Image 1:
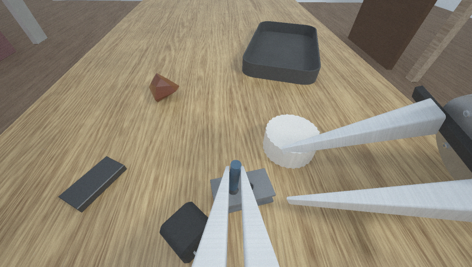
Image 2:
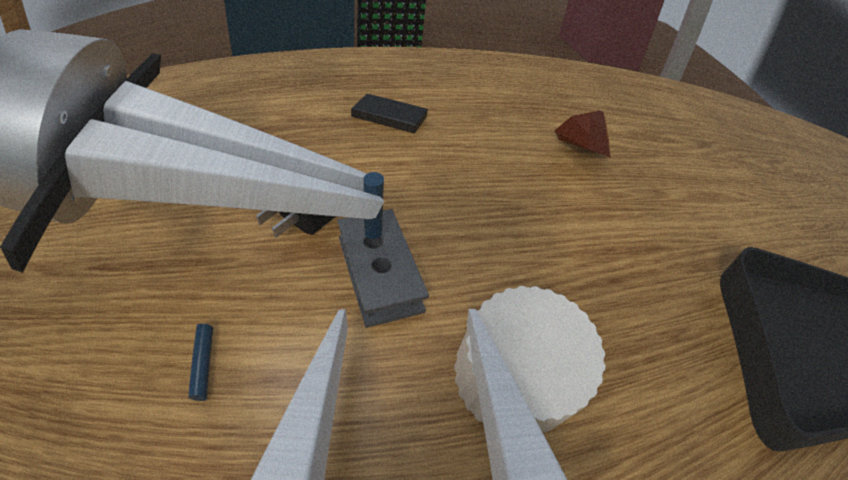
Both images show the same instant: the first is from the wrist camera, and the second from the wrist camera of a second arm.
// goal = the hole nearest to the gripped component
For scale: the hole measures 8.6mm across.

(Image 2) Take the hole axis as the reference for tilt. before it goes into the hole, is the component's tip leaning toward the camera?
no
